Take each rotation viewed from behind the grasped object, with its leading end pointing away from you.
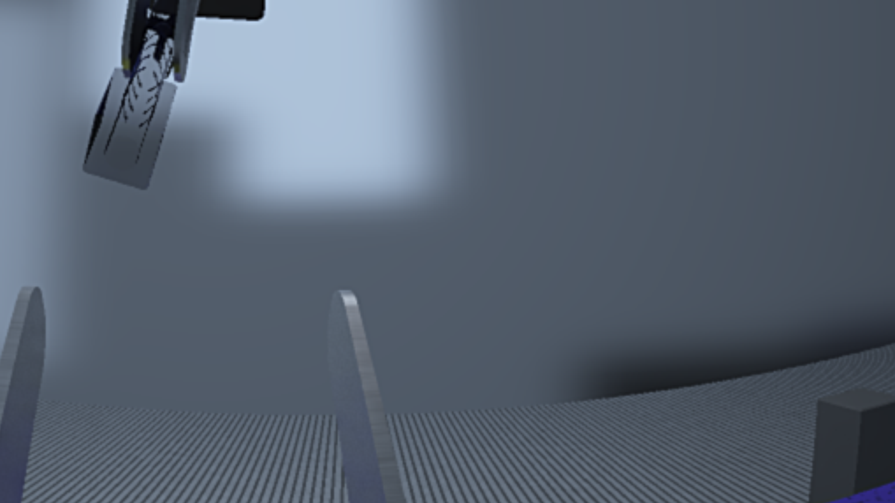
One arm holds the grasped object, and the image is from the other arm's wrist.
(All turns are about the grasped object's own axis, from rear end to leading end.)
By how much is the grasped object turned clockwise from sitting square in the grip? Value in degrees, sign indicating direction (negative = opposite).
-15
